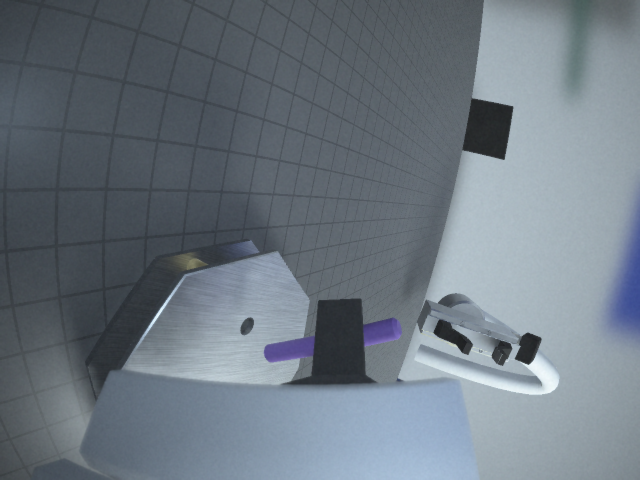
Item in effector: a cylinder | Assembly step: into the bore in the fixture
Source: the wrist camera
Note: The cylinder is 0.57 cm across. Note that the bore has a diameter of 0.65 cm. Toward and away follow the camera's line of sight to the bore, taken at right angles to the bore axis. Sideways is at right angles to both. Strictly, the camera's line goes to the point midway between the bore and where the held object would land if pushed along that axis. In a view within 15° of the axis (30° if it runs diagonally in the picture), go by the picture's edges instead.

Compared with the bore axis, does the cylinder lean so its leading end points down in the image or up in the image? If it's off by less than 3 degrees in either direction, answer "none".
Down
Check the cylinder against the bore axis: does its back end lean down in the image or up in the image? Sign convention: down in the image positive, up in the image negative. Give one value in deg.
-31.2
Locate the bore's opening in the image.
(247, 326)
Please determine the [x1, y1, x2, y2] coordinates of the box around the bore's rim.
[240, 317, 254, 335]
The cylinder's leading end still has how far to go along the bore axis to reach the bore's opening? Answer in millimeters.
11 mm
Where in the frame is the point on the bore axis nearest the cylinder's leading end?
(273, 341)
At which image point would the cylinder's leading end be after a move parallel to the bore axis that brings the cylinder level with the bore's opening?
(241, 338)
